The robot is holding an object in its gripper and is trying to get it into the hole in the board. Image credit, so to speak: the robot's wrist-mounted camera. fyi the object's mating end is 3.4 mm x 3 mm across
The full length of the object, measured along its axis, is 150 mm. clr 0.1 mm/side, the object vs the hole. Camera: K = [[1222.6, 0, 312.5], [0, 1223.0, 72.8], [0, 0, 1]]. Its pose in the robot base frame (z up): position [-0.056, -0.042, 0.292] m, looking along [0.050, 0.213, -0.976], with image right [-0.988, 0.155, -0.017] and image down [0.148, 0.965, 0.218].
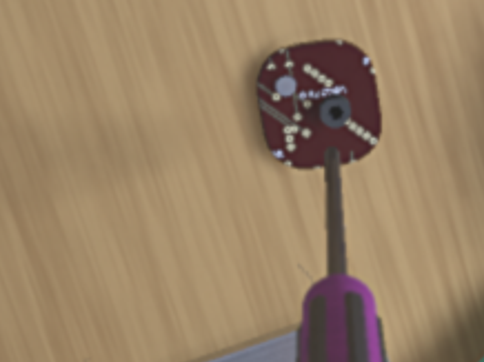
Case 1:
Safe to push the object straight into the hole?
Not yet. Twist the object 8 degrees counterclockwise, as seen from its rear end. Move the object 0.8 mm right and 2.2 mm up in the image. Then slide it straight in.

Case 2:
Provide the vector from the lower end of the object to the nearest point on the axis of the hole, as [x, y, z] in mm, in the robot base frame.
[-1.1, -2.0, 0.0]

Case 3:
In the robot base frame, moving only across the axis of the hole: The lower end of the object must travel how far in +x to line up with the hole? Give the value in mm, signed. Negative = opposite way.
-1.1

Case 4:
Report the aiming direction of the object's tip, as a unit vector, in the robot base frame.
[0.02, 0.00, -1.00]

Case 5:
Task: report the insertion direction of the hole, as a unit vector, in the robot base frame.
[0.00, 0.00, -1.00]

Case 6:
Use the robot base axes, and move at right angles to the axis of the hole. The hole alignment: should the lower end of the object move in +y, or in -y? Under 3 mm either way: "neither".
neither

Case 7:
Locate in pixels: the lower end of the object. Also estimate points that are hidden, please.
[331, 153]

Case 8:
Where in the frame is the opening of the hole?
[335, 113]

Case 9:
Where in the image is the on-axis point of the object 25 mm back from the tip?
[333, 188]

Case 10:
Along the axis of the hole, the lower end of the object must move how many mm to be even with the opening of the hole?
Hard to tell from nearly end-on: probably 2 to 32 mm. A look from the side would settle it.

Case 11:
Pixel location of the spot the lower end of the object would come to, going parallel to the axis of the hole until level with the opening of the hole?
[332, 122]

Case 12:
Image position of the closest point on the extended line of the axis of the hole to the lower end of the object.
[335, 143]

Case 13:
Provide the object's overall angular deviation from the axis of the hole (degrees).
1
